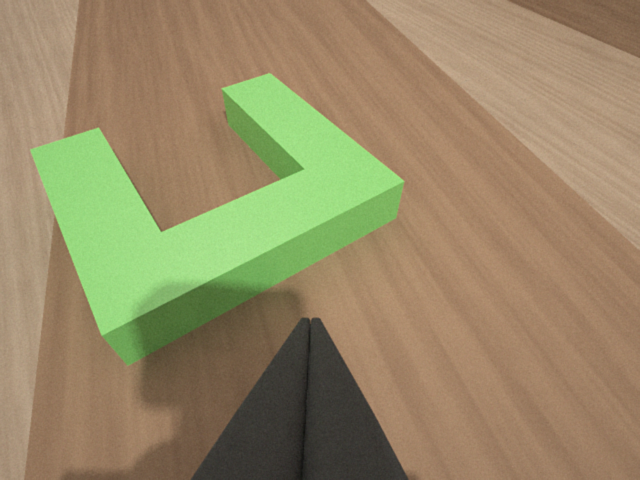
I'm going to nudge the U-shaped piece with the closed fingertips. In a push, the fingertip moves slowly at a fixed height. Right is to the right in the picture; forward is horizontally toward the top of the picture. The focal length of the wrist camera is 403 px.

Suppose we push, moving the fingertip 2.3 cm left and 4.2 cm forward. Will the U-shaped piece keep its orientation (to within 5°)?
Yes

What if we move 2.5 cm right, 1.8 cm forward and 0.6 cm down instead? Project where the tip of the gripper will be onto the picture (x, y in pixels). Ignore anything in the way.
[382, 295]

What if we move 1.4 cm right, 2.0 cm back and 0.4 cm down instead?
[357, 402]

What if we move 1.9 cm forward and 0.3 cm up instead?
[311, 276]

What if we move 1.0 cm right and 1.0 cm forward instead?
[341, 303]

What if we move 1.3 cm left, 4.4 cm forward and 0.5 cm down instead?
[278, 236]
